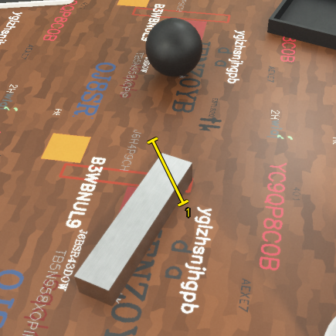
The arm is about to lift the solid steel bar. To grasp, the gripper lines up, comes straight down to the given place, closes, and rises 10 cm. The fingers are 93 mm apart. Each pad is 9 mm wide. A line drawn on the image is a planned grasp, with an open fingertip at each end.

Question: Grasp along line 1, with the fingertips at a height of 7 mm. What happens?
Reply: It slips out as the fingers close.
